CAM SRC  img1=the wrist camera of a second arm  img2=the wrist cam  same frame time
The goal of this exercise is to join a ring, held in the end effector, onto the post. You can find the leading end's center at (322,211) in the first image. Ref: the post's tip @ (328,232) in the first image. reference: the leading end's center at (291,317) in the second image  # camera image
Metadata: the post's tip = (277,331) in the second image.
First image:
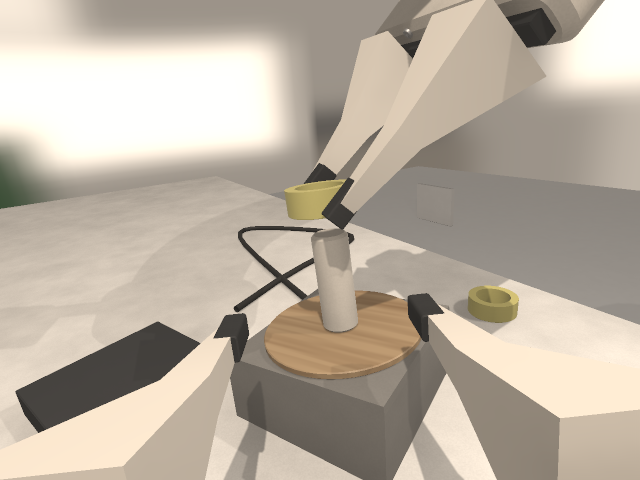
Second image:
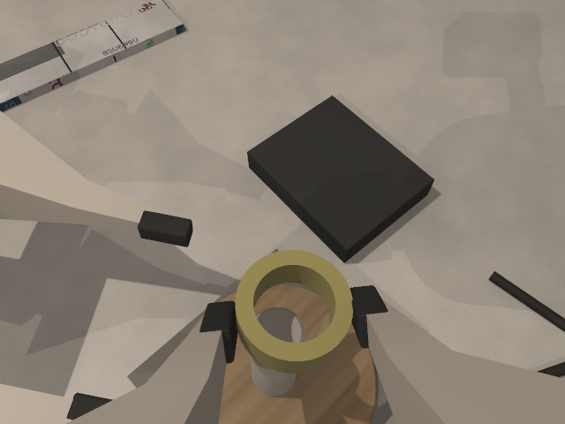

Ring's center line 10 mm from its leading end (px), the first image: (319,190)
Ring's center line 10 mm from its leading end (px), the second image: (293,305)
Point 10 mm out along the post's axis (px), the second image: (278,320)
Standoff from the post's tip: 10 mm
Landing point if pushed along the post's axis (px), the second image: (289,329)
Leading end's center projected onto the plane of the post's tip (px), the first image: (325,231)
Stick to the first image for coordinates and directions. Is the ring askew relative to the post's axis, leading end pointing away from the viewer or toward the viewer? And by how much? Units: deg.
Toward, 1°
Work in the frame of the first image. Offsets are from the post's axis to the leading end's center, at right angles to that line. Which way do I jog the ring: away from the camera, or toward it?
toward
